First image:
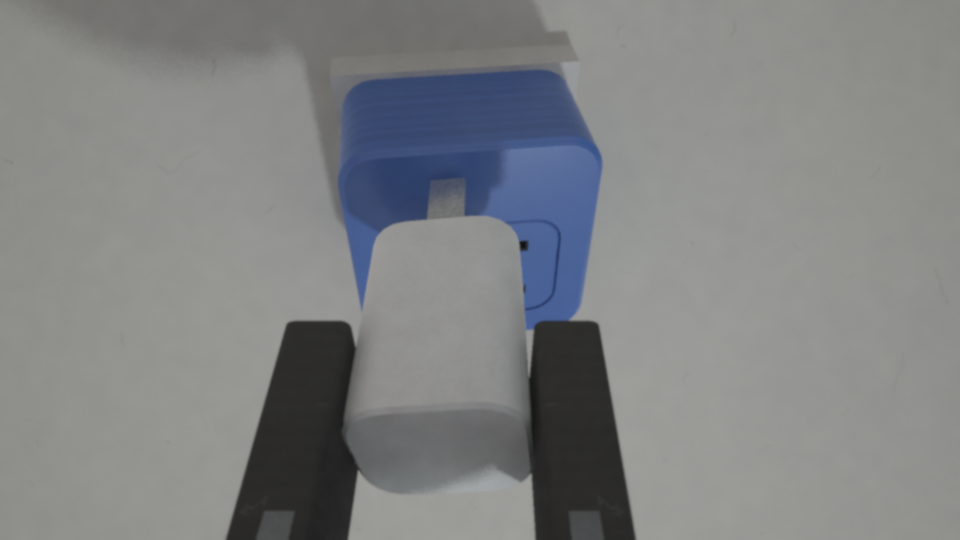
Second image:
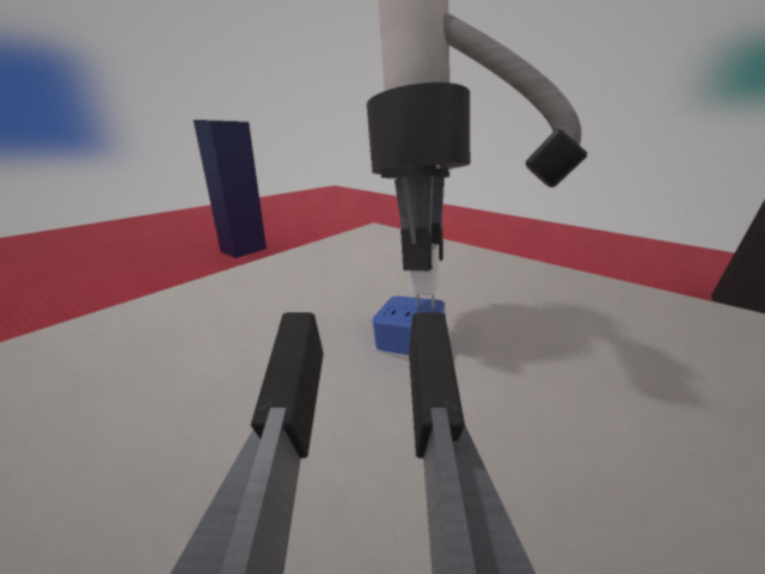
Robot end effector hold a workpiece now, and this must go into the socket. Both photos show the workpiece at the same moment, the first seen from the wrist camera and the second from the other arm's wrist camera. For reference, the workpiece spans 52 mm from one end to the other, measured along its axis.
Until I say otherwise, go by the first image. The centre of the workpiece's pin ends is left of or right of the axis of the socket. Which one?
left

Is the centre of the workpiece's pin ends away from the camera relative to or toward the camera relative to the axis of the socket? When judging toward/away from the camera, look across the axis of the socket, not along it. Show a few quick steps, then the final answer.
The first image: tip at [453, 207], socket at [509, 269]
The second image: tip at [425, 308], socket at [400, 313]
Let g be the gap along the axis, d the offset away from the first image's camera, and s the offset to the right in the first image
s ≈ -8.6 mm
In the first image it looks -13.9 mm out along the axis: 0.7 g + 0.72 d + 0.03 s = -13.9
In the second image it looks 21.1 mm across the axis (right is positive): -0.97 d - 0.25 s = 21.1
Solving: g = 0.6 mm, d = -19.5 mm
Answer: toward

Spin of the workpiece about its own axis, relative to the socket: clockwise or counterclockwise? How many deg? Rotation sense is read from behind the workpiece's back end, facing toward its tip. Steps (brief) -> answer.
Across its tip, its midline runs from [436, 209] to [469, 206]
Matched to the socket, that would run from [436, 207] to [469, 207]
So it's rolled about 6° counterclockwise
Answer: counterclockwise, 6 degrees

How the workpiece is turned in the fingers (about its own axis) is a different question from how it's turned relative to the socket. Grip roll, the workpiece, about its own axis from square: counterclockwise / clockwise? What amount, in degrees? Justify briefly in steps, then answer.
Across its tip, its midline runs from [436, 209] to [469, 206]
Square in the fingers, that would run from [436, 207] to [469, 207]
So it's rolled about 6° counterclockwise
Answer: counterclockwise, 6 degrees

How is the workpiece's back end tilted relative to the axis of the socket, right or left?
left

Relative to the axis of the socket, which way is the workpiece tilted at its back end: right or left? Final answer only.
left
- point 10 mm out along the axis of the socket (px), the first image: [516, 303]
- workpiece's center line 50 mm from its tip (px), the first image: [441, 443]
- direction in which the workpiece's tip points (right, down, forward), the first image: [0.00, -0.71, 0.71]
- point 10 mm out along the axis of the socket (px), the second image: [399, 302]
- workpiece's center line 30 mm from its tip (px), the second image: [424, 273]
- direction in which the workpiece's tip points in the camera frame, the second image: [0.08, 0.96, 0.27]
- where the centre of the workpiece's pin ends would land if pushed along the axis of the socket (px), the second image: [425, 309]
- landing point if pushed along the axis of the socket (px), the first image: [452, 205]
